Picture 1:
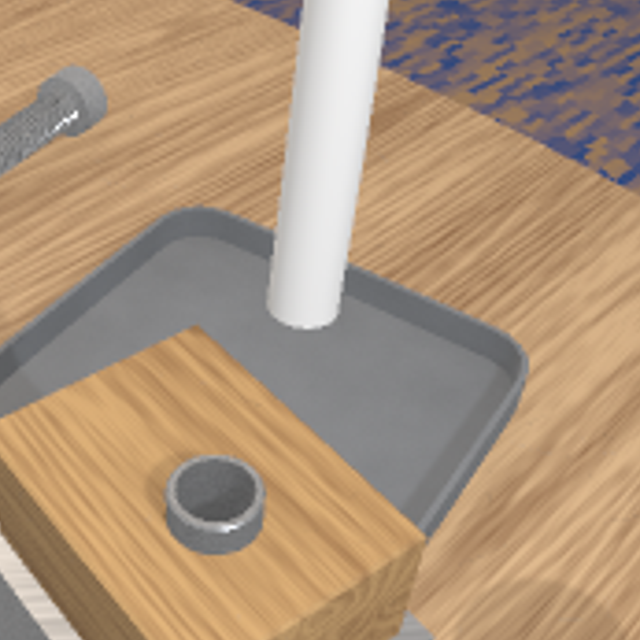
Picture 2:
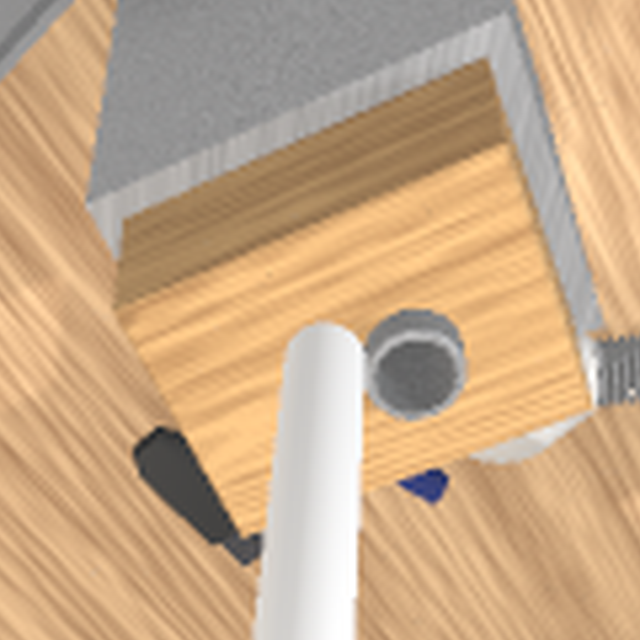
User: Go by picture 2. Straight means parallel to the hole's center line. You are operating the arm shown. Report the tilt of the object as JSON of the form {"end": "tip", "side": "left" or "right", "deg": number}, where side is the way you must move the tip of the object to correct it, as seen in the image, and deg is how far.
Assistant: {"end": "tip", "side": "left", "deg": 3.2}

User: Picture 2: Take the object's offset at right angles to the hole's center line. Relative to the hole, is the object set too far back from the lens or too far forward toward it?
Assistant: Too far forward toward the lens, 18.3 mm.

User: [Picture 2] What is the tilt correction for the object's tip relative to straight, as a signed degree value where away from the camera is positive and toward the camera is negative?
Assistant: -4.0°

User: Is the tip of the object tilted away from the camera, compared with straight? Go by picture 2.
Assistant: Yes

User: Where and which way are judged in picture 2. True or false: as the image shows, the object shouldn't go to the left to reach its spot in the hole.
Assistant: True

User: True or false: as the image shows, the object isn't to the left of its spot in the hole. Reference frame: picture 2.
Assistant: False
